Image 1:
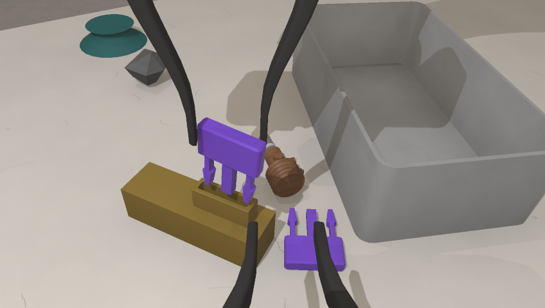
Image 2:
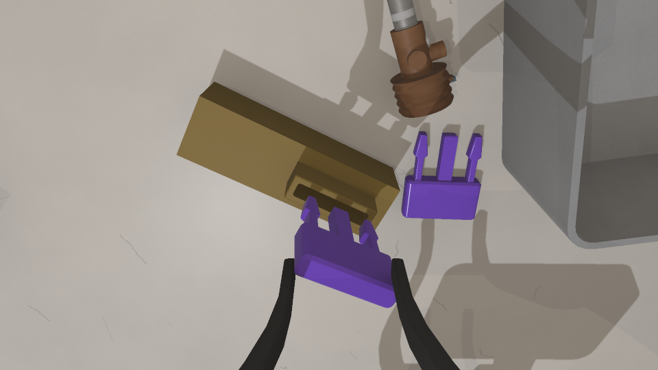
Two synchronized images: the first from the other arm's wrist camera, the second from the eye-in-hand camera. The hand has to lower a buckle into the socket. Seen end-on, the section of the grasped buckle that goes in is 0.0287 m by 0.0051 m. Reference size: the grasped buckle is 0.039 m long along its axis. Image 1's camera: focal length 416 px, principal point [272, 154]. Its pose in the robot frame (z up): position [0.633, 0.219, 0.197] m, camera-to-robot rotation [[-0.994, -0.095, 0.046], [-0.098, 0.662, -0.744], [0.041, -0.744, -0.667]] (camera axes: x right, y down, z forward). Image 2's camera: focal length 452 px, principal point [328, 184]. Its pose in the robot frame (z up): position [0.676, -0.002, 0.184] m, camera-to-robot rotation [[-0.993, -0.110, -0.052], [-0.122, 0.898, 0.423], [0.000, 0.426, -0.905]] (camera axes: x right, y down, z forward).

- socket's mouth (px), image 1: [224, 193]
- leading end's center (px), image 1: [228, 190]
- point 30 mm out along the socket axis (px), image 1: [221, 150]
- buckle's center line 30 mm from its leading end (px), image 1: [230, 147]
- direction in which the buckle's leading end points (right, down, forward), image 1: [-0.11, 0.72, 0.69]
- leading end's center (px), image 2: [337, 214]
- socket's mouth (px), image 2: [331, 205]
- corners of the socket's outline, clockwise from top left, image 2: [298, 182], [369, 214], [362, 226], [292, 195]
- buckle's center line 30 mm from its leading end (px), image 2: [346, 264]
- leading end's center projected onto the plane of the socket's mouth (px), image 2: [337, 208]
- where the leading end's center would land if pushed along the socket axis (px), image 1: [228, 196]
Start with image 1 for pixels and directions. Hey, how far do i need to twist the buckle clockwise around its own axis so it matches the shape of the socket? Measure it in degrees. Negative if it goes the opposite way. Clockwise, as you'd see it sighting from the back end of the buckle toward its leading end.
-1
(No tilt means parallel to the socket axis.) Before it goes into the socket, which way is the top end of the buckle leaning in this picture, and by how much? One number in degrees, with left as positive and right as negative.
-4°
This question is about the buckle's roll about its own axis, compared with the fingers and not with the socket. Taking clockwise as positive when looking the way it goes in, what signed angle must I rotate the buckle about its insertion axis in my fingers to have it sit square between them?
-28°
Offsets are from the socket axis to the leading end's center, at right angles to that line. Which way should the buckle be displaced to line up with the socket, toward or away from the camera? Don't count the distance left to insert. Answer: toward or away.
away
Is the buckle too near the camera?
Yes
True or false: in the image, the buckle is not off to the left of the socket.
True
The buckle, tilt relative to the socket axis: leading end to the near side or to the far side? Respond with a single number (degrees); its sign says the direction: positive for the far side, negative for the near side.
2
